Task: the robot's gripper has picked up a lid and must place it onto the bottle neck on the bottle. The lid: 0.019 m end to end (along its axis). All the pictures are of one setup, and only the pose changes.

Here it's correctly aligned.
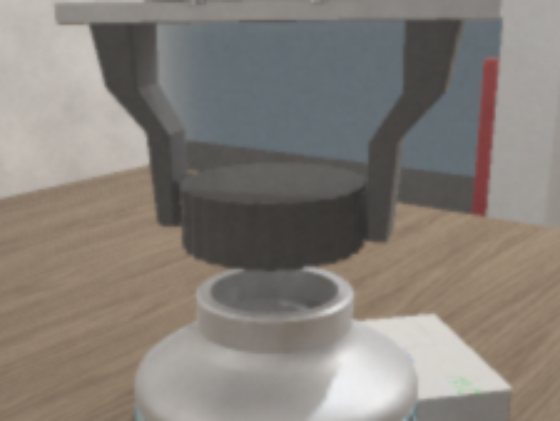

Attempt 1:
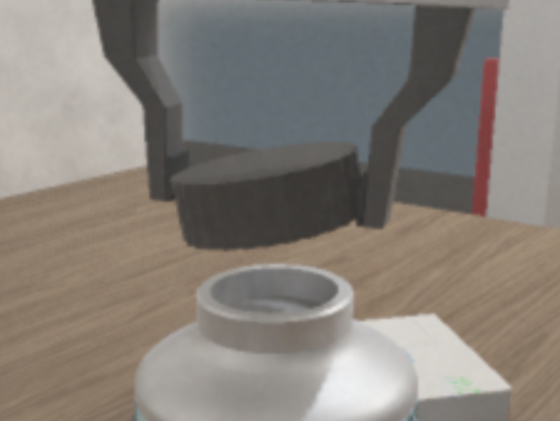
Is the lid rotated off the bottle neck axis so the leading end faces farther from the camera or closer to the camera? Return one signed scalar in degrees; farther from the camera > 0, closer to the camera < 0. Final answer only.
-2

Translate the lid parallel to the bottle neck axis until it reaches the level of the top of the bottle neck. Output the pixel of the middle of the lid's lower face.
(274, 288)

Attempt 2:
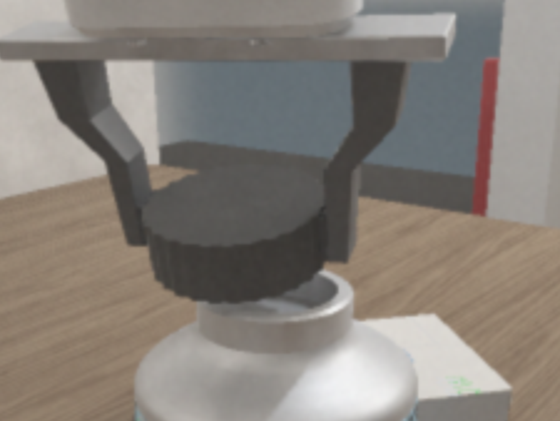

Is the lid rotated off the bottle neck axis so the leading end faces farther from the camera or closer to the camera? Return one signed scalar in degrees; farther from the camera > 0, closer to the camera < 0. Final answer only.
11

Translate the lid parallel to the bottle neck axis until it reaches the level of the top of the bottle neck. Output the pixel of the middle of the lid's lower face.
(241, 286)

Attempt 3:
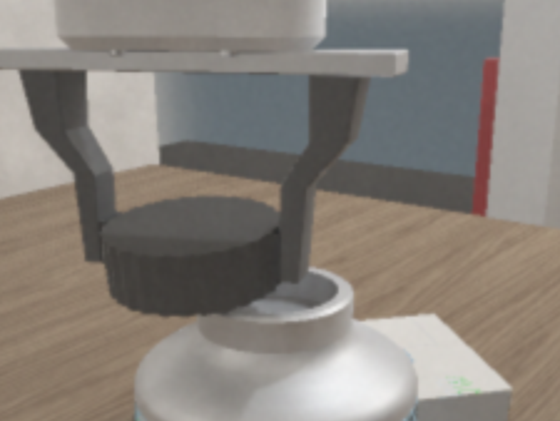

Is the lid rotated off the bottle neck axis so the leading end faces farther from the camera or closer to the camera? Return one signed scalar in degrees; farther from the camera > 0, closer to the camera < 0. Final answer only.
4

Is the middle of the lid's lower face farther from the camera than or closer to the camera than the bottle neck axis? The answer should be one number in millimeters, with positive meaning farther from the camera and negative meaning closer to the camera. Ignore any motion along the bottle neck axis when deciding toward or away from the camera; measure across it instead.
5.7

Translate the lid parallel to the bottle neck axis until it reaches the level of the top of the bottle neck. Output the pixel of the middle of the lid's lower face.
(197, 285)

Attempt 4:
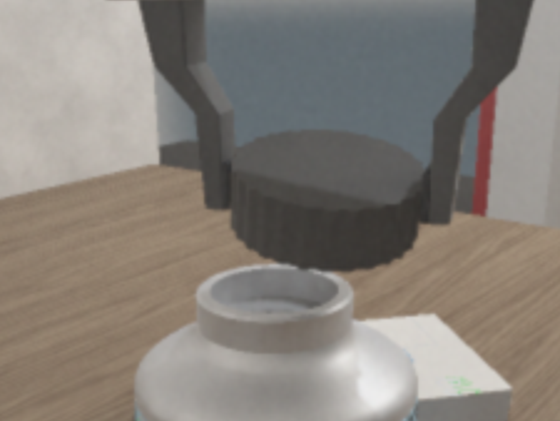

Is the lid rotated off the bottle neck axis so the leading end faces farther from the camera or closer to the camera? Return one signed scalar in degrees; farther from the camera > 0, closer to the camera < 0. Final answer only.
12

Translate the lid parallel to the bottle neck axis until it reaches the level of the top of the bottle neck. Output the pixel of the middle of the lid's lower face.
(322, 292)

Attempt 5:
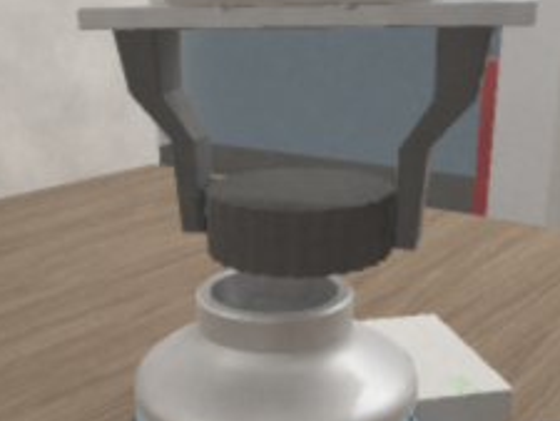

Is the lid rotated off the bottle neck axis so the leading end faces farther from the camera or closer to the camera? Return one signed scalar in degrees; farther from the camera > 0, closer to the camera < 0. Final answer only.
0

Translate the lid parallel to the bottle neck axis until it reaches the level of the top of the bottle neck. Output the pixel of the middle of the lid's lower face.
(299, 291)
